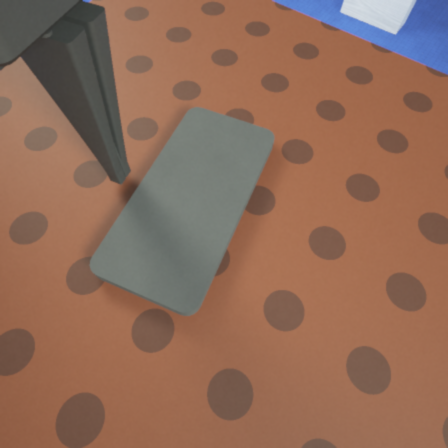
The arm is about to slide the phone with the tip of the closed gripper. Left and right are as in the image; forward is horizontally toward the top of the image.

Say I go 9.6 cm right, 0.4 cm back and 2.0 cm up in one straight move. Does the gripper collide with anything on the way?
Yes
